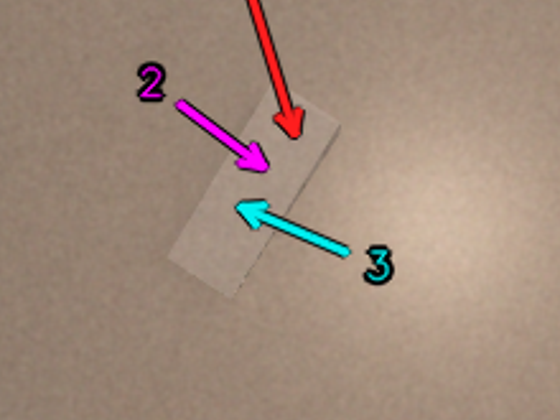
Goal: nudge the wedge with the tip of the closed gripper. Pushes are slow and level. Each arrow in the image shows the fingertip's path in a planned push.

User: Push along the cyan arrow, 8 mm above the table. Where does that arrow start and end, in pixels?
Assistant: From (345, 251) to (241, 207)

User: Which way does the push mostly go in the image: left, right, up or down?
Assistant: left

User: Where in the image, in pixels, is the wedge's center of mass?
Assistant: (268, 169)

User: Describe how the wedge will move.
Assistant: It slides, and turns clockwise by about 35° (seen from above).
